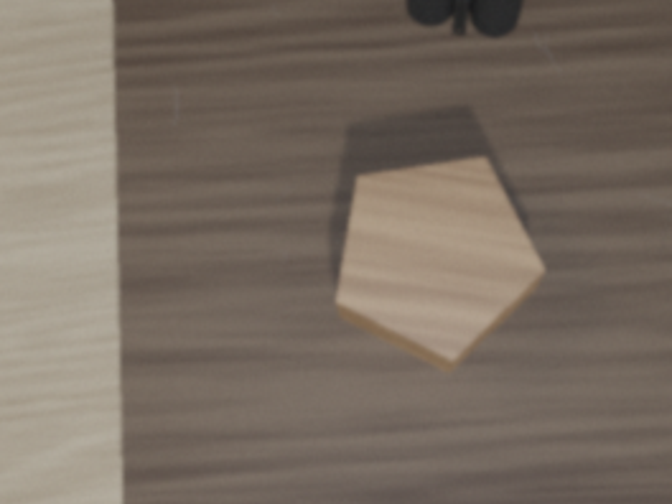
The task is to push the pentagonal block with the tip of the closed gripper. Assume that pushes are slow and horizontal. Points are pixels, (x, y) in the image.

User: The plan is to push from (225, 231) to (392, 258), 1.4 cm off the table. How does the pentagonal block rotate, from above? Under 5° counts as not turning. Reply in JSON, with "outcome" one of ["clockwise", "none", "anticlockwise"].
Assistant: {"outcome": "none"}

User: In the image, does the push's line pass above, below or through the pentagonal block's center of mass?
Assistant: Through it

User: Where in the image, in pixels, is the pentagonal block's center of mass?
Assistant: (434, 262)

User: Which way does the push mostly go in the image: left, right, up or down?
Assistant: right
